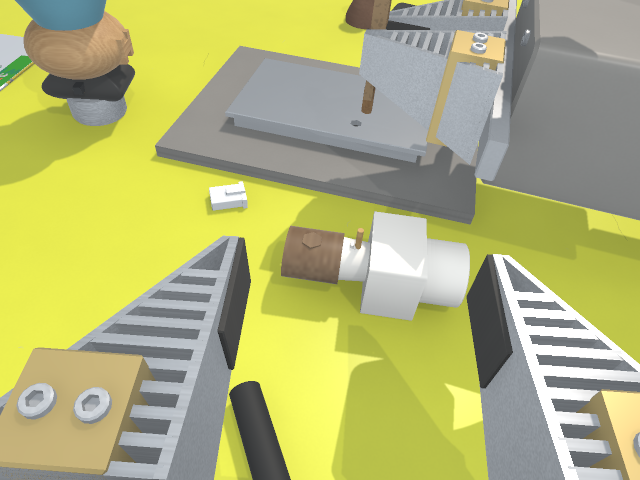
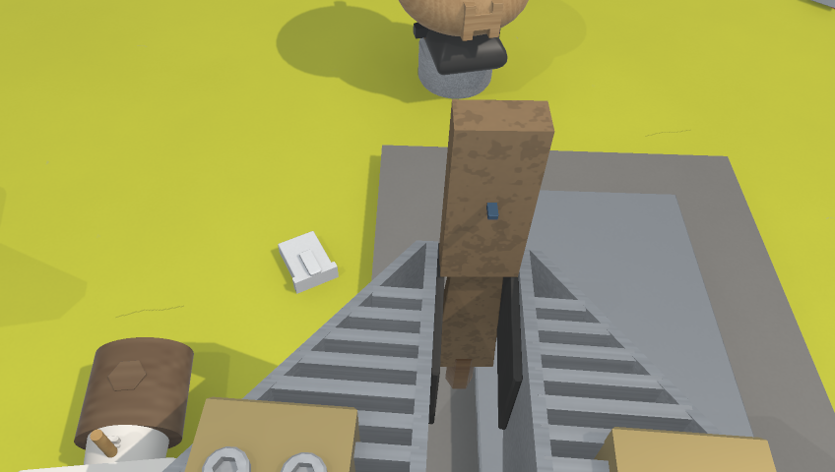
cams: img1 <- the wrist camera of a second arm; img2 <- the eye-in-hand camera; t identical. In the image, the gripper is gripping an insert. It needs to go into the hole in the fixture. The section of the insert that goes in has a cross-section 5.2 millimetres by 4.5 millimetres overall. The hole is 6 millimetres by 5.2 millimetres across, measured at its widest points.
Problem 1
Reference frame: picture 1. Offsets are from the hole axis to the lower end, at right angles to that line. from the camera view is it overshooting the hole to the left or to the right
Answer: to the right

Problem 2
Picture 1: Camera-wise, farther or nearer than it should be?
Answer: Nearer
